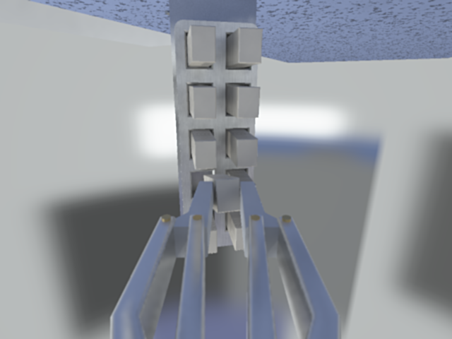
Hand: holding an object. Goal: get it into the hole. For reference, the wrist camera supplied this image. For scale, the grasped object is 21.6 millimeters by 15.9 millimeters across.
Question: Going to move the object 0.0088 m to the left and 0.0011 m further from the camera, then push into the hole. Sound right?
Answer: No. Tilt the object's back end 7 deg to the left and 15 deg further from the camera, pivoting on its tip. Then make that move, and push it straight in.
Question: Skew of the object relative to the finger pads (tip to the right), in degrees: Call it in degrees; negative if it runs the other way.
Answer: -14
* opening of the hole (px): (202, 184)
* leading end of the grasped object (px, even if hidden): (213, 187)
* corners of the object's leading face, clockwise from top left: (204, 175), (221, 174), (223, 198), (205, 200)
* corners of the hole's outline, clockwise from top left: (191, 172), (212, 171), (213, 196), (192, 198)
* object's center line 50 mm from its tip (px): (228, 195)
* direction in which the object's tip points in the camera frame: [-0.24, -0.02, 0.97]
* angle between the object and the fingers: 23 deg
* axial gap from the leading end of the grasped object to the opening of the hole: 0.0148 m
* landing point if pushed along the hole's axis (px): (211, 180)
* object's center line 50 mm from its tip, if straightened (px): (224, 215)
